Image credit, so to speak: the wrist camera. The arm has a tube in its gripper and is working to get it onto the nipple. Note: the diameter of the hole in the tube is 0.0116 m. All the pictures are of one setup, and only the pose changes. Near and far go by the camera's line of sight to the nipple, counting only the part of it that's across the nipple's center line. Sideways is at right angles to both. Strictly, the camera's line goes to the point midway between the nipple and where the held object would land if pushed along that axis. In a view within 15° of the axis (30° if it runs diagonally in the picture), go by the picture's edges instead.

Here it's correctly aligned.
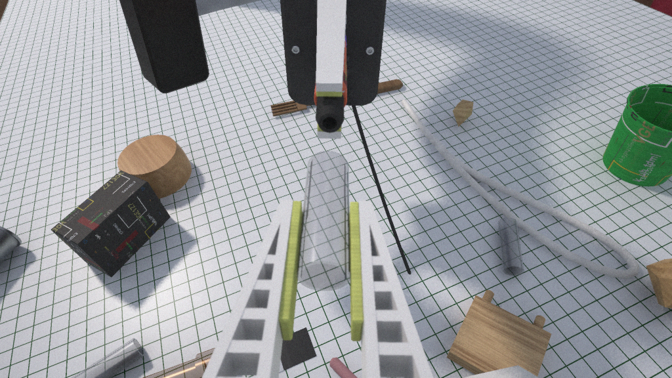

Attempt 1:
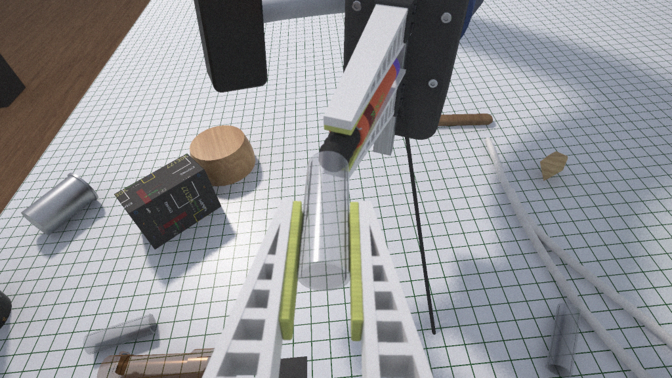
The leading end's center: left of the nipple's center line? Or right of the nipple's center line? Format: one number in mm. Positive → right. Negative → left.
0.0
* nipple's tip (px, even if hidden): x=330, y=162
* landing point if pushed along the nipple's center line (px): x=330, y=162

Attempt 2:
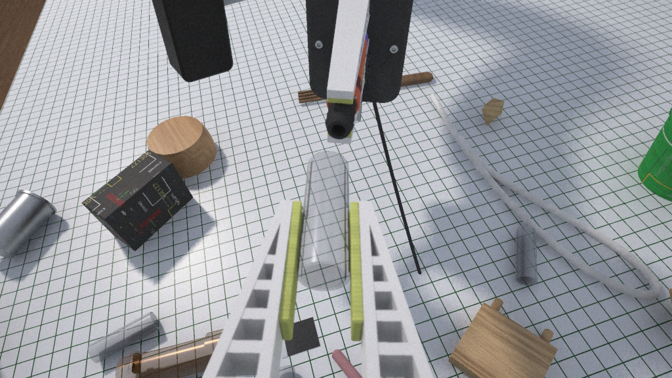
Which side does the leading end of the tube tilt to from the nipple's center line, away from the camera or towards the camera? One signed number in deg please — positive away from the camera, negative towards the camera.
4
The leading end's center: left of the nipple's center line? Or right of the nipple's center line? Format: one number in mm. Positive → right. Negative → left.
-1.4
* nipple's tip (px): x=338, y=130
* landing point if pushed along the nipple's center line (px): x=336, y=123

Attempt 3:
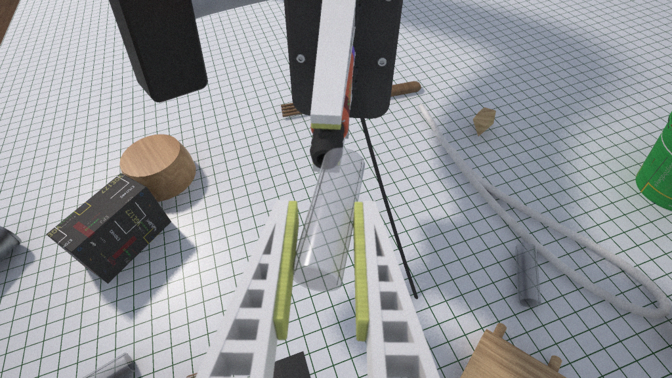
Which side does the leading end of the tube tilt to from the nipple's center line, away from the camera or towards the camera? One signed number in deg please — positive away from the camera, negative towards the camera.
-4
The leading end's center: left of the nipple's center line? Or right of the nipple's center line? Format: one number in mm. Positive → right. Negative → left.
6.5
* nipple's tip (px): x=325, y=159
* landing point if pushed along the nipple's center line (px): x=344, y=160

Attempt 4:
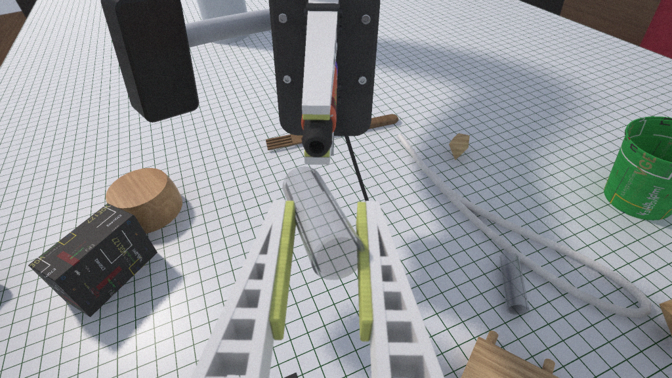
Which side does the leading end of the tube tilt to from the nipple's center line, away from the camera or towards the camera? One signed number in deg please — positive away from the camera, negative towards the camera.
14
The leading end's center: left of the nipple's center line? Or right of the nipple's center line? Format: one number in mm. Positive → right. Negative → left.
-3.5
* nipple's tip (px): x=316, y=147
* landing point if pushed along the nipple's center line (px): x=305, y=161
